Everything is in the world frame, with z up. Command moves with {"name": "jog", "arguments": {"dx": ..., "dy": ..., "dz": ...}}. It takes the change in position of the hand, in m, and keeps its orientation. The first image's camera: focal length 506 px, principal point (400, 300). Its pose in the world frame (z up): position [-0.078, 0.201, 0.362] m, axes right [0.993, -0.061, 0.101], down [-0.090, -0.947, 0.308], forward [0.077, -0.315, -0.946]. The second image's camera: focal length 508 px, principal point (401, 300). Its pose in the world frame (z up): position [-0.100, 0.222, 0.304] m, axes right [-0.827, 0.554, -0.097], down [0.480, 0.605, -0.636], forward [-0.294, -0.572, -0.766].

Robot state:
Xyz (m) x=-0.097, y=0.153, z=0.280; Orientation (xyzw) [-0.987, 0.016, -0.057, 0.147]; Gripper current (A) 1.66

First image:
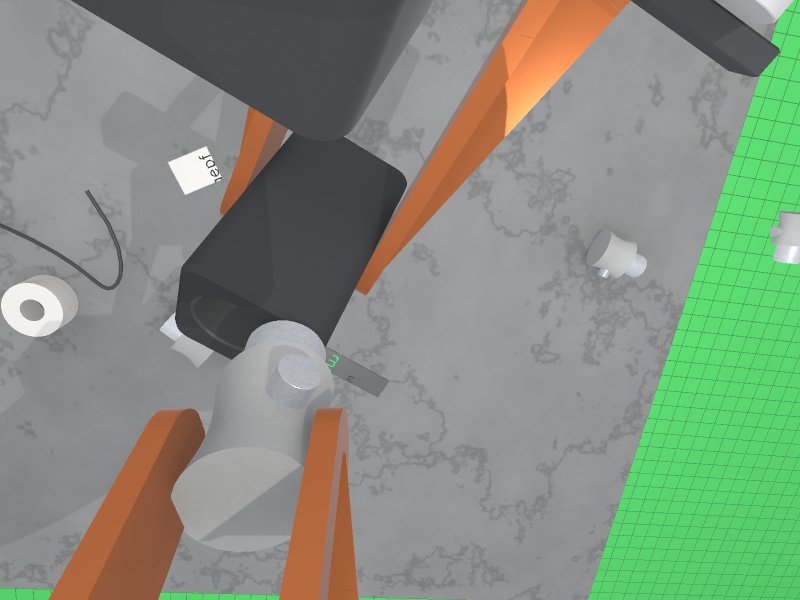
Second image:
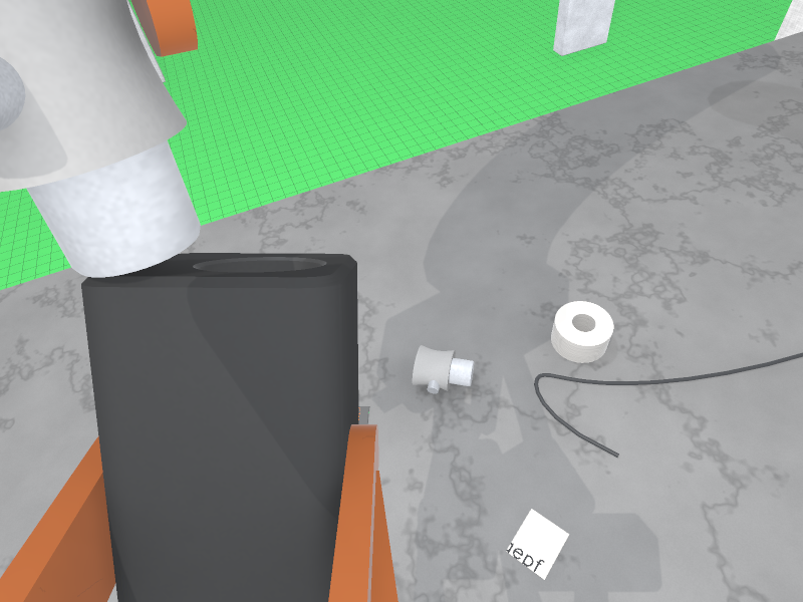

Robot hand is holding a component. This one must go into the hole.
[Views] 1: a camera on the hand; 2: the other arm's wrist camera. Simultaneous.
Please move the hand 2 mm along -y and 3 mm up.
{"name": "jog", "arguments": {"dx": 0.000, "dy": -0.002, "dz": 0.003}}
